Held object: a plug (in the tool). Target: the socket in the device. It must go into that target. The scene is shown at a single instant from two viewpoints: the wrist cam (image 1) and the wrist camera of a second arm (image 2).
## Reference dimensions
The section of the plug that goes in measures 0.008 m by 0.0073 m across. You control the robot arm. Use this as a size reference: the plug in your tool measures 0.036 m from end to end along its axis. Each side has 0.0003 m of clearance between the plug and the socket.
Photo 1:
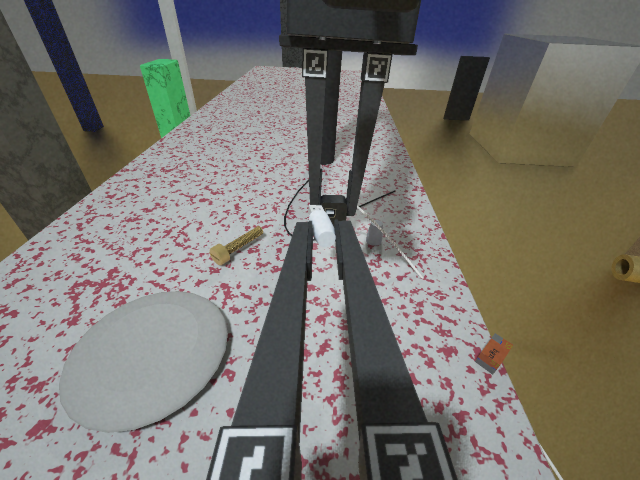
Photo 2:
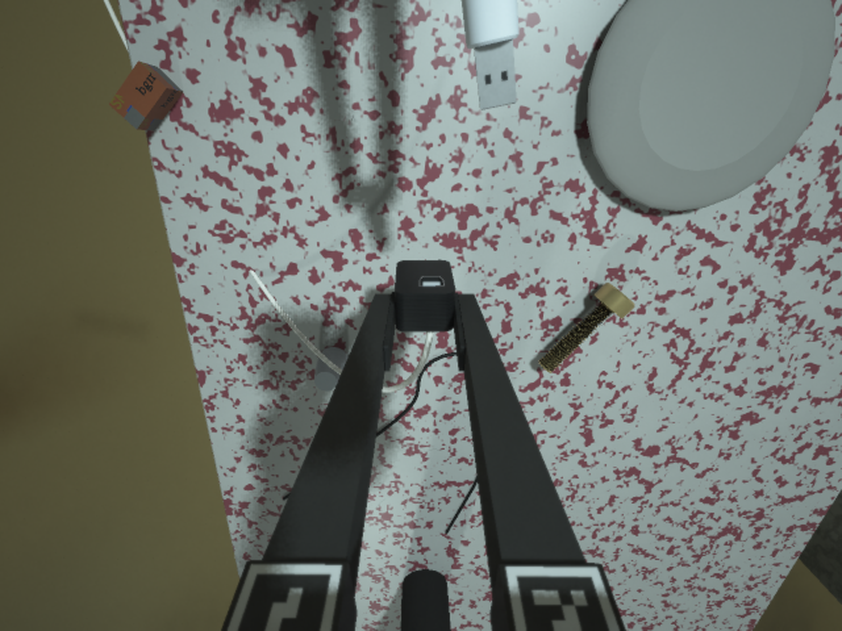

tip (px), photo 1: (314, 210)
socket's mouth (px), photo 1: (330, 213)
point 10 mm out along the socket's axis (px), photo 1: (330, 218)
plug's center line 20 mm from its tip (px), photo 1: (320, 225)
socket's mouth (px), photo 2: (431, 281)
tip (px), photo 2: (497, 105)
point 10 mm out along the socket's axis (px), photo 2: (431, 256)
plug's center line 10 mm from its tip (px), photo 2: (493, 54)
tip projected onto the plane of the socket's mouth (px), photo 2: (478, 324)
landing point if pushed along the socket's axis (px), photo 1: (315, 177)
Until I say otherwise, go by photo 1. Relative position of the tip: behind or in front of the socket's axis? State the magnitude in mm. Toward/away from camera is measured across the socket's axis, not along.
in front, 31.8 mm
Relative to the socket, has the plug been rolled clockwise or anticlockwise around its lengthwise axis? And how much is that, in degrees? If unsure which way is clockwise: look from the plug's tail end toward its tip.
Hard to tell from this view: probably between 12° clockwise and 16° anticlockwise. A closer look or another angle would help.
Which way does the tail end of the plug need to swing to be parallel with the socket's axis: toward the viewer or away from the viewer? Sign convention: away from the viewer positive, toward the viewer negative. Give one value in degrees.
1
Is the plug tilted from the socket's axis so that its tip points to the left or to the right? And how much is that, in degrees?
left, 11°
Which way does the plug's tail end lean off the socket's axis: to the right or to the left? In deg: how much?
right, 11°
